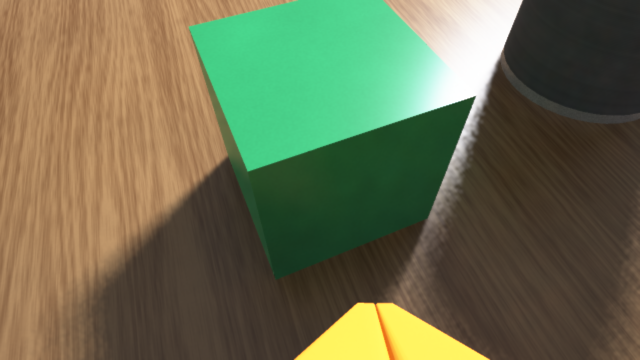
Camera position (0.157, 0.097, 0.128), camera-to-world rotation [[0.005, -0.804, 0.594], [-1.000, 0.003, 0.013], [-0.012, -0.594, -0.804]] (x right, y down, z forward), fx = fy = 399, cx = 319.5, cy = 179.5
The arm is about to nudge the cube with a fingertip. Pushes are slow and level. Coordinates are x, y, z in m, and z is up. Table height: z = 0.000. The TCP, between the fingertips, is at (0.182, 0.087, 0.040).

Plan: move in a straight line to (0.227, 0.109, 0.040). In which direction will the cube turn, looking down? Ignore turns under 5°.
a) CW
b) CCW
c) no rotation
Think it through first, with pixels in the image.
The push goes from (373, 334) to (283, 168).
In the image, it goes mostly up.
The center of mass is at (321, 132). Projected to the push's height, it's at (320, 110).
The push's line passes left of the center of mass.
Pushing up, left of the center of mass, turns it clockwise.
Answer: a
